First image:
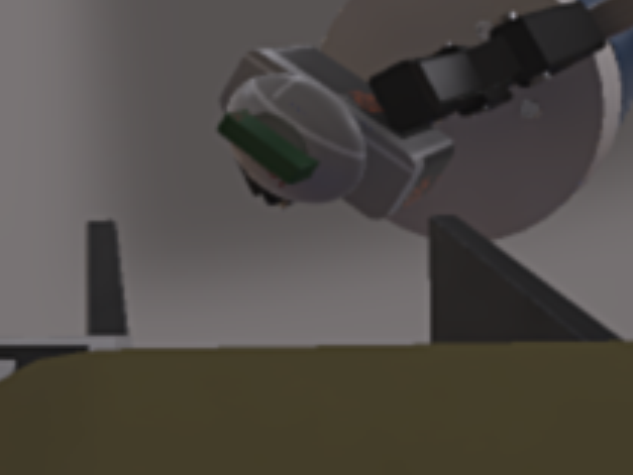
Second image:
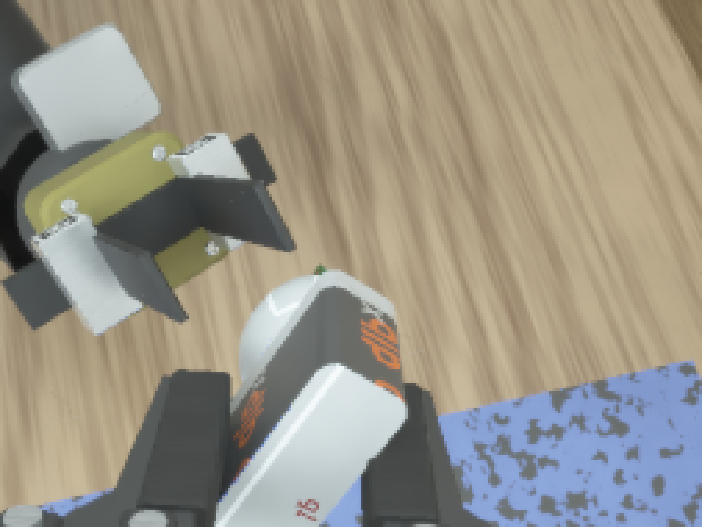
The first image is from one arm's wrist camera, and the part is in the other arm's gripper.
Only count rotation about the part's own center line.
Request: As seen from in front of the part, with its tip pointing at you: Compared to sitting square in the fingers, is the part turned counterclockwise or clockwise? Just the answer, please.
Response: counterclockwise

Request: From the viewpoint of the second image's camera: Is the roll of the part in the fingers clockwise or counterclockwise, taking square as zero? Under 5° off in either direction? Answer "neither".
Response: clockwise

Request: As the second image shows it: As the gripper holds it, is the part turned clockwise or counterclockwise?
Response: clockwise
